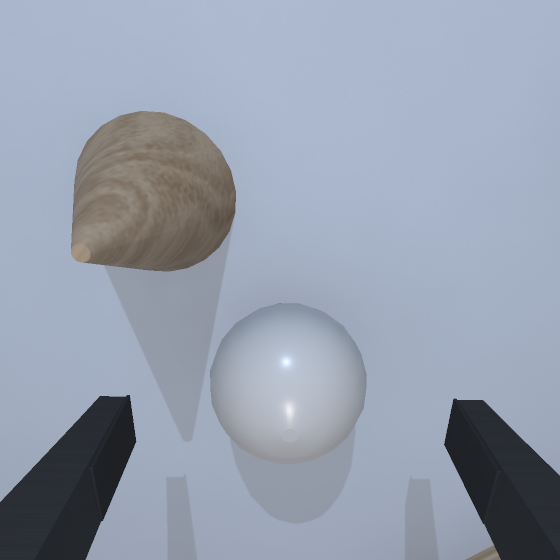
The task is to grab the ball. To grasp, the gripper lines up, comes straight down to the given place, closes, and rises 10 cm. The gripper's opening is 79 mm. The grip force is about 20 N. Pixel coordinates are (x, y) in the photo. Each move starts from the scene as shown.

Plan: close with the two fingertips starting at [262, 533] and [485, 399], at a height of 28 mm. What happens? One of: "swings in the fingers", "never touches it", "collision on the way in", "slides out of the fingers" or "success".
never touches it

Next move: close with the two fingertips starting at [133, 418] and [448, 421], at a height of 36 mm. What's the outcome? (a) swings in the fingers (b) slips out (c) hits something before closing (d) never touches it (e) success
b

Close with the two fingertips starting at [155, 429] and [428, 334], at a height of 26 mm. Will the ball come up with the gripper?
Yes

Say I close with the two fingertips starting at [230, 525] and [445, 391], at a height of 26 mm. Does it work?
No.

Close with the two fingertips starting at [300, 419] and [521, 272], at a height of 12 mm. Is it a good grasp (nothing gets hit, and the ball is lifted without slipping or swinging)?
No

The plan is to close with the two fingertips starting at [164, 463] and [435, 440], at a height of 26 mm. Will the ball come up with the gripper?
No.

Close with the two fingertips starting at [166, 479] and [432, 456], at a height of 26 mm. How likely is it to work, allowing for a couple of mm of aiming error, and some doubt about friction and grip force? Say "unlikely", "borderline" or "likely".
unlikely

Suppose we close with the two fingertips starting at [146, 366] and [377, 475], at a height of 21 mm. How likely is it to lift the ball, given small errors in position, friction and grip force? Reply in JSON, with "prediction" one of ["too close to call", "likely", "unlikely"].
{"prediction": "too close to call"}
